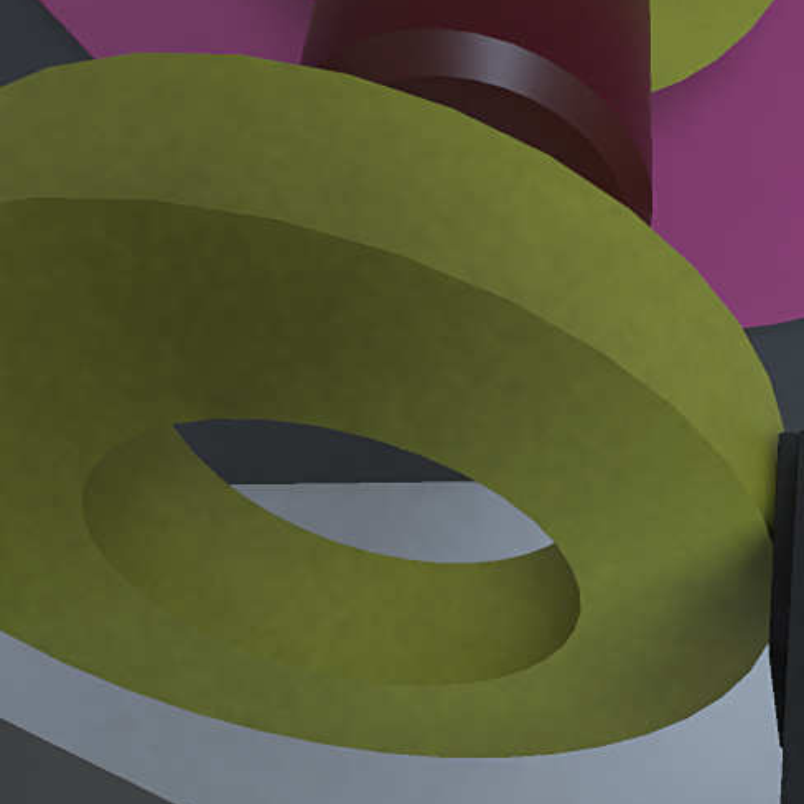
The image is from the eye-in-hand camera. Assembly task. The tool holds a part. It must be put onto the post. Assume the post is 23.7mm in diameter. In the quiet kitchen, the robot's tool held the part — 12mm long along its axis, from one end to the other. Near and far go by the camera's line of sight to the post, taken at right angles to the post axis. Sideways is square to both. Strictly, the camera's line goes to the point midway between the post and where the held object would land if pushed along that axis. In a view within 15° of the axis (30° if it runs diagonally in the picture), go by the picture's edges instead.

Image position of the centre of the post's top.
x=476, y=212

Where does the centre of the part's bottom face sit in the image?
x=392, y=443

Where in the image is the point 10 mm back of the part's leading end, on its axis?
x=356, y=555

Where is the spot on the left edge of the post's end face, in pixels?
x=311, y=171

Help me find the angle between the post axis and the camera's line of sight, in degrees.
42.3°

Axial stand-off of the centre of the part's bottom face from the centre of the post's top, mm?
10.5 mm

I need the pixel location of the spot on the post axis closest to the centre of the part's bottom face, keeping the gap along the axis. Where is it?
x=464, y=329

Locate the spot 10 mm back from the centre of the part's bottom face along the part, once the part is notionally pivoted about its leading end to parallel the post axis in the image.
x=376, y=562

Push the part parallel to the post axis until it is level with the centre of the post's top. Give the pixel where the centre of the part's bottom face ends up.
x=407, y=332

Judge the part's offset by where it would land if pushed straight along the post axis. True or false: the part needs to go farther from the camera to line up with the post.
False

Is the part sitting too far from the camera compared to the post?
Yes

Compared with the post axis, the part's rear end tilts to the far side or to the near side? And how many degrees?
Near side, 2.9°

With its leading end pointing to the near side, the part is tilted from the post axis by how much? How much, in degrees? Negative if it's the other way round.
-2.9

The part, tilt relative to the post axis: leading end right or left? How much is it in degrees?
Right, 7.3°

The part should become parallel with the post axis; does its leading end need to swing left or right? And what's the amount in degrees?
Left, 7.3°

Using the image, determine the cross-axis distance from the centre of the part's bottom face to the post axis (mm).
13.9 mm
